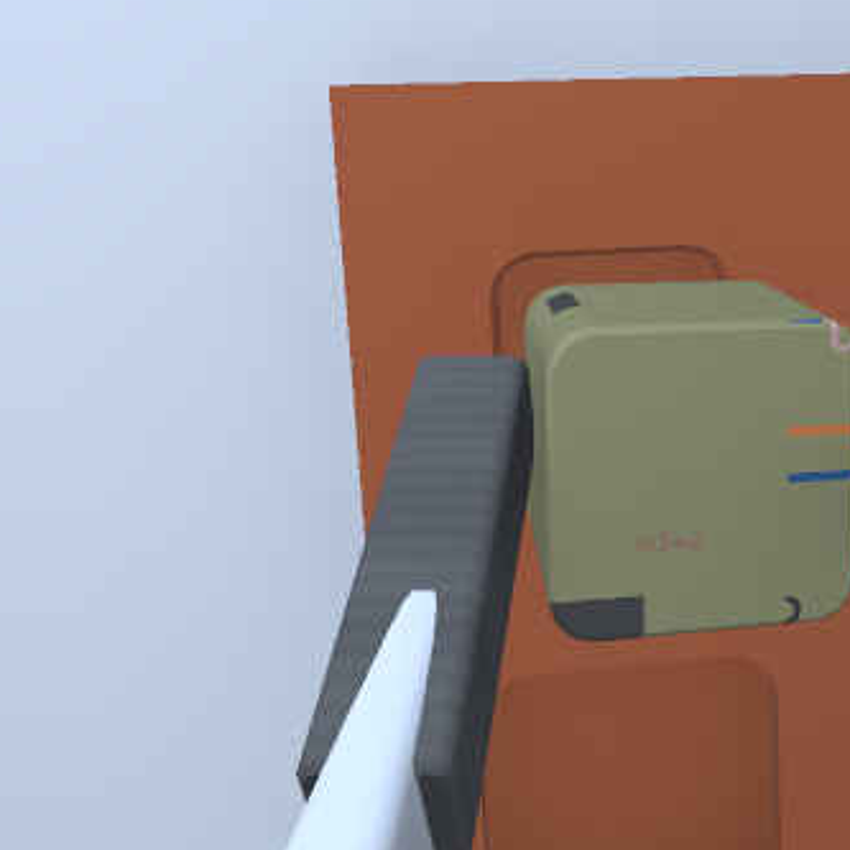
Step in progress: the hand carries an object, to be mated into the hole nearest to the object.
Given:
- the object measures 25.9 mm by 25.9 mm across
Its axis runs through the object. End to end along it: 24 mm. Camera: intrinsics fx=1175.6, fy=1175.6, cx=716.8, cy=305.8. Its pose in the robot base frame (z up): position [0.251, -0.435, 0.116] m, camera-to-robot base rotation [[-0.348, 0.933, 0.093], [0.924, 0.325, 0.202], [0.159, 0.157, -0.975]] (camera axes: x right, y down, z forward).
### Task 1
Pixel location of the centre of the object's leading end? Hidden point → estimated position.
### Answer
(657, 410)

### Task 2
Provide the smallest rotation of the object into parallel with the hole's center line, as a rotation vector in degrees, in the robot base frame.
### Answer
[4, 1, 0]

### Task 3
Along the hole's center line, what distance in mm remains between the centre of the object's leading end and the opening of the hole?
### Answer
Can't tell exactly when looking along the axis: about 19 to 34 mm. A look from the side would settle it.

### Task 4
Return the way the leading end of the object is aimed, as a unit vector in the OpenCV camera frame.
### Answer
[-0.23, -0.16, 0.96]

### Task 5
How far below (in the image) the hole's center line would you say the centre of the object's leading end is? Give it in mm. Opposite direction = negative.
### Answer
-2

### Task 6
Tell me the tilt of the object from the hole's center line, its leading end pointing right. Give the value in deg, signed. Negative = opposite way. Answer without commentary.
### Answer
-4.2

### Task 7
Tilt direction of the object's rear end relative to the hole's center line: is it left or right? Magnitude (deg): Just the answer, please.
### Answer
right, 4.2 degrees

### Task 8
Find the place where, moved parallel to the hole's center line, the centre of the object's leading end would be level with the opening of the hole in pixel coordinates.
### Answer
(630, 349)

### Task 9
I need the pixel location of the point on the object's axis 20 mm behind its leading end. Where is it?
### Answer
(700, 469)

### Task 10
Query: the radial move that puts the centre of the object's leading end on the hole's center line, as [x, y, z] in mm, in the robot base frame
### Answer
[2.7, -0.9, 0.0]

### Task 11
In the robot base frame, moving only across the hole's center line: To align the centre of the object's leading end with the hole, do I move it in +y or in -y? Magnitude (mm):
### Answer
-y, 1 mm

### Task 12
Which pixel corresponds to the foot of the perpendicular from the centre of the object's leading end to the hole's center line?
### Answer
(639, 433)

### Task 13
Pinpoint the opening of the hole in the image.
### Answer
(616, 367)

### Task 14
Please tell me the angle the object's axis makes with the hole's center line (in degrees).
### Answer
4.2 degrees
